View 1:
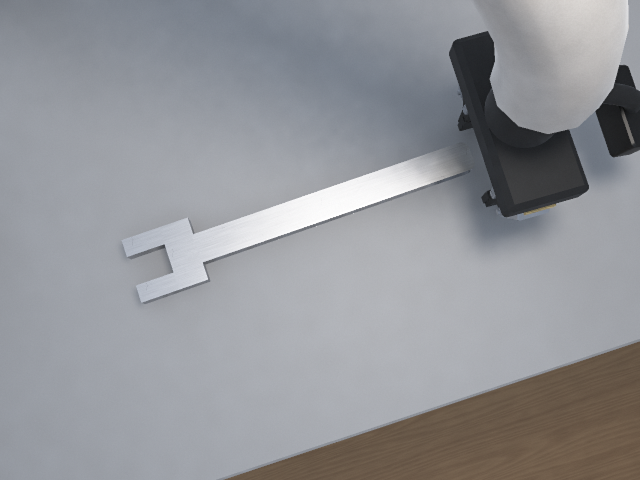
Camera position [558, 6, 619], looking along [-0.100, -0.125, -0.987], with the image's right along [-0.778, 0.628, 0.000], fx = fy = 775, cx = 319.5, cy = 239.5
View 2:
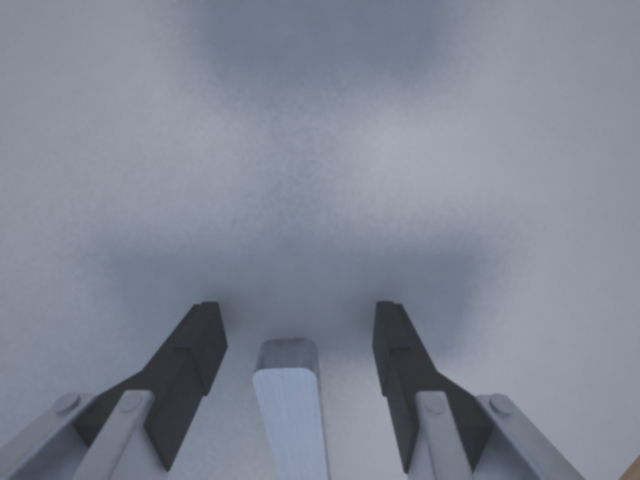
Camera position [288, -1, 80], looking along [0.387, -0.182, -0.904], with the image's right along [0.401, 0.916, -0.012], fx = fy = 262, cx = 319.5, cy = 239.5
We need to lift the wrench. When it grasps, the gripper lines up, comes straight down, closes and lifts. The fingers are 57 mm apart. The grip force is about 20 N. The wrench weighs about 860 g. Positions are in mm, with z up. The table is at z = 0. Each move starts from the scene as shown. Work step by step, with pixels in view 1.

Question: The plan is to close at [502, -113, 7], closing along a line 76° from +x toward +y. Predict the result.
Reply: Open fingertips: [266, 173] and [295, 236]
Their height above the table: 7 mm
Way in: clear.
The fingers overlap it by 7 mm from their tips.
Width at the pads: 24 mm
Once gripped, the pads press on it head-on.
Weight: about 860 g
Center of mass: [288, 218], 1 mm horizontally from the middle of where it's gripped
The pads can hold that.
Answer: It's held firmly, and lifts cleanly.

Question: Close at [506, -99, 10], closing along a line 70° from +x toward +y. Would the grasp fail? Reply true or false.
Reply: Open fingertips: [276, 187] and [299, 253]
Their height above the table: 10 mm
Way in: clear.
The fingers overlap it by 4 mm from their tips.
Width at the pads: 23 mm
Once gripped, the pads press on it head-on.
Weight: about 860 g
Center of mass: [288, 218], 1 mm horizontally from the middle of where it's gripped
The pads can hold that.
Answer: false
